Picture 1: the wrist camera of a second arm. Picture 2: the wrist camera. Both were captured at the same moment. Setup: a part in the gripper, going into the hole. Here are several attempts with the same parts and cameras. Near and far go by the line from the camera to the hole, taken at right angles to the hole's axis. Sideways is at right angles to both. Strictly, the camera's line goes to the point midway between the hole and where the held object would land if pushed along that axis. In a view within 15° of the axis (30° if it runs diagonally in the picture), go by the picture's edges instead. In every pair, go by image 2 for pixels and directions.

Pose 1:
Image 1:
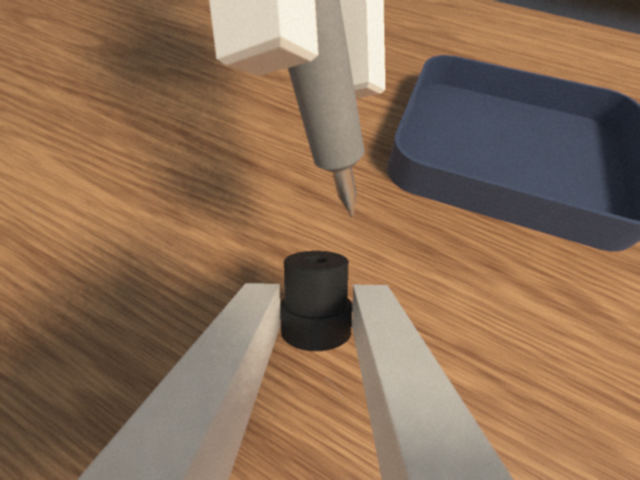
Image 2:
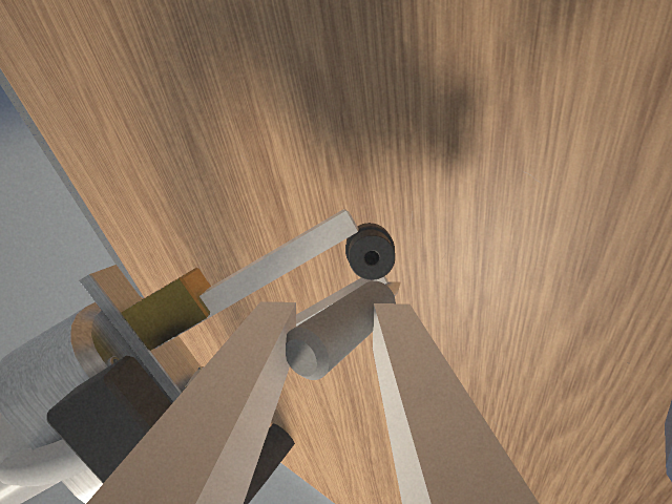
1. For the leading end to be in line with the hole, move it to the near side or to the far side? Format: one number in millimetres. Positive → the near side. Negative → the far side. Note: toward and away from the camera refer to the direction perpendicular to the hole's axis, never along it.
+10
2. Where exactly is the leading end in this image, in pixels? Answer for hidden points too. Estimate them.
x=399, y=282
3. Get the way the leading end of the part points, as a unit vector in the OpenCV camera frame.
[0.53, -0.23, 0.82]

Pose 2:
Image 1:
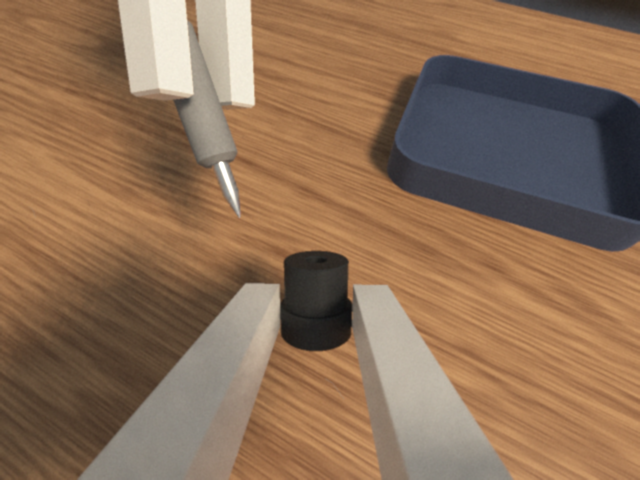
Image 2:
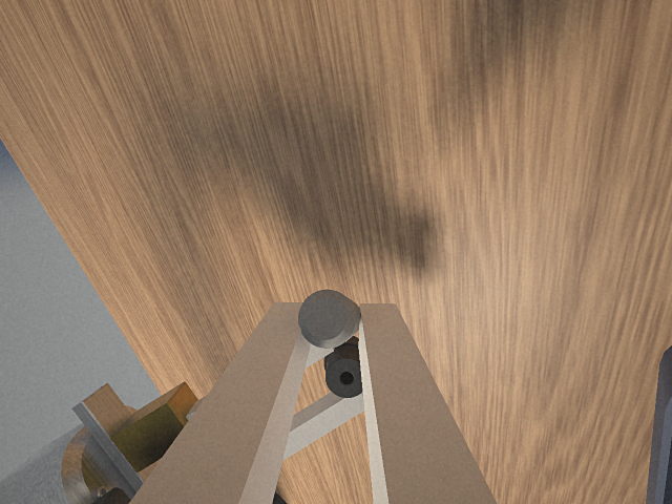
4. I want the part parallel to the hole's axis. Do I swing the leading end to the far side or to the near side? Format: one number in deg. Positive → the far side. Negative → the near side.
-18
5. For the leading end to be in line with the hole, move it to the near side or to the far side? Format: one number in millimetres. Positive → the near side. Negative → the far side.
-31
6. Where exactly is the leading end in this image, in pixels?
x=347, y=317
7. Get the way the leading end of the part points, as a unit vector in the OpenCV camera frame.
[0.11, 0.16, 0.98]
